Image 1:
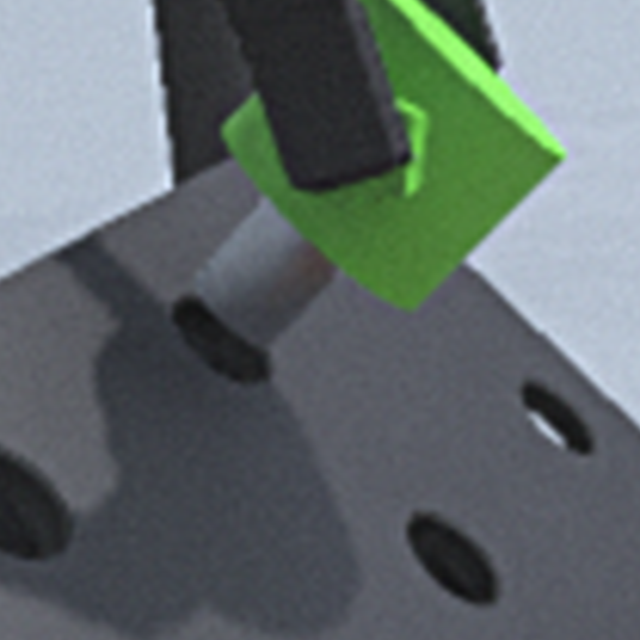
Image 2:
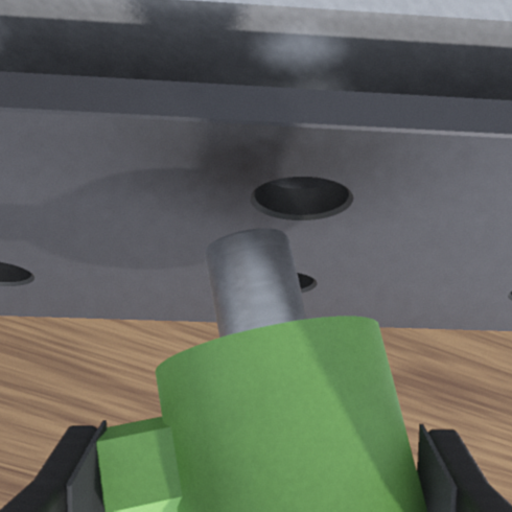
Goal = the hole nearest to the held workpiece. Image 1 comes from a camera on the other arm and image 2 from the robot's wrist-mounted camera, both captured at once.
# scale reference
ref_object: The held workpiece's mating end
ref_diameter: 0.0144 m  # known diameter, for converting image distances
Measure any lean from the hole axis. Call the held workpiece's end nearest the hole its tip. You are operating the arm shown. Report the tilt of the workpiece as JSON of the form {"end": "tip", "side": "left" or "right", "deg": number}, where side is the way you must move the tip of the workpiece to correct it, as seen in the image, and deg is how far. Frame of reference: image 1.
{"end": "tip", "side": "right", "deg": 3}
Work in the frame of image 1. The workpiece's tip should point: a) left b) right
b
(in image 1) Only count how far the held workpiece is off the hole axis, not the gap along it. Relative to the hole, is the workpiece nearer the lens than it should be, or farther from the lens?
Nearer
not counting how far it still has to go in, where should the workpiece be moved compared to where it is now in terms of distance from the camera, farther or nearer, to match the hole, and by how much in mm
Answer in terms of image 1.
farther, 9.3 mm
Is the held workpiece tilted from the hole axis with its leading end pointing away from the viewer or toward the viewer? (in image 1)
toward
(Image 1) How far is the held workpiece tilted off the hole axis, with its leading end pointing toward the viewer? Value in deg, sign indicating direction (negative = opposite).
12
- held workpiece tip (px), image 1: (231, 312)
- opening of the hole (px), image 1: (223, 339)
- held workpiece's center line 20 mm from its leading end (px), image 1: (330, 207)
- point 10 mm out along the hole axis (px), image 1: (263, 291)
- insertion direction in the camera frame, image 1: [-0.67, 0.63, 0.41]
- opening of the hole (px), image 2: (301, 199)
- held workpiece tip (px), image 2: (246, 244)
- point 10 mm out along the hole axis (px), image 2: (301, 253)
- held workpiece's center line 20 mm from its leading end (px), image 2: (270, 361)
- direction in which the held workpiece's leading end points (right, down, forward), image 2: [-0.21, -0.93, 0.32]
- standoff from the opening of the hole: 8.9 mm
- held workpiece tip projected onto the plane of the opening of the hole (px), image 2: (247, 196)
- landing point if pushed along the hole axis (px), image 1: (194, 356)
